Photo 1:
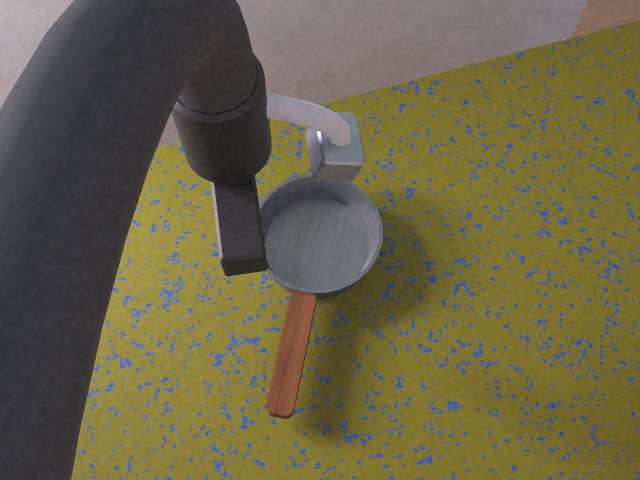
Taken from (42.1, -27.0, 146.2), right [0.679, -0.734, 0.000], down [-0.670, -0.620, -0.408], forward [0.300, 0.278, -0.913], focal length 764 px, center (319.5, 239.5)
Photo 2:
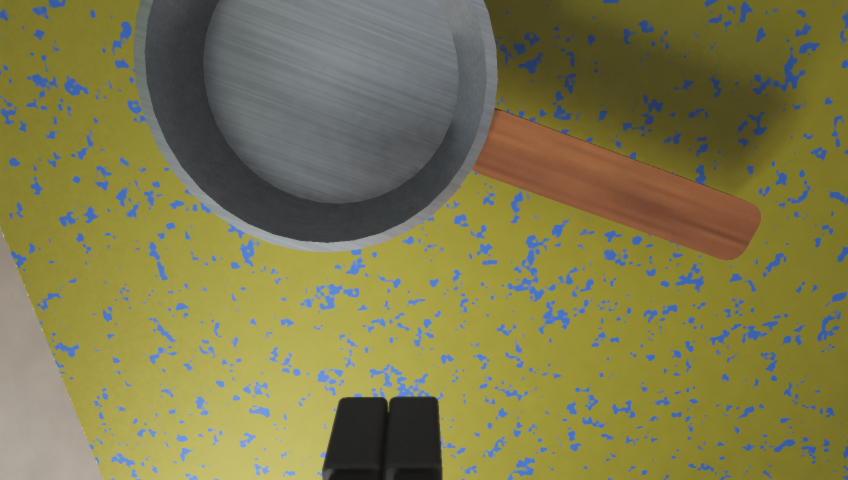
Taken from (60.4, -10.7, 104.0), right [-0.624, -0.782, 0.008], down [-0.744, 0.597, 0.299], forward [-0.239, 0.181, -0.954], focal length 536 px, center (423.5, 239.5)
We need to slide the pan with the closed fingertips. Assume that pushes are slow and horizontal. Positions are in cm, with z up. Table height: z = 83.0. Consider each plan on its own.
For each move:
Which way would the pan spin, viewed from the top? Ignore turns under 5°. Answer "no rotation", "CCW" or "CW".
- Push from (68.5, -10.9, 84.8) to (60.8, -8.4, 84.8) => no rotation
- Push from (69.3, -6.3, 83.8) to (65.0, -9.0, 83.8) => CW
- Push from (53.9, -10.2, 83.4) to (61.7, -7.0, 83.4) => CW
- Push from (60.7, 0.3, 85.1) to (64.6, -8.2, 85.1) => CW
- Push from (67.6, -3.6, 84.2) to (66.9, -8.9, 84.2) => CW
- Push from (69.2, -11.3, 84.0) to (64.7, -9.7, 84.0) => no rotation
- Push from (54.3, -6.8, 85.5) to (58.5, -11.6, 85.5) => CCW
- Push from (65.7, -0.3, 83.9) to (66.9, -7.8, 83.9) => CW
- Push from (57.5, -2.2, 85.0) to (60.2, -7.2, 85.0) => no rotation
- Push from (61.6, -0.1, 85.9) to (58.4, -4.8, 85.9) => CCW
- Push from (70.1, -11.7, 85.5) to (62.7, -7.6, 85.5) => CCW
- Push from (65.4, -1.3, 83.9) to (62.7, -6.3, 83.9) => no rotation
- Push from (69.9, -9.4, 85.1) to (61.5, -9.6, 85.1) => CW
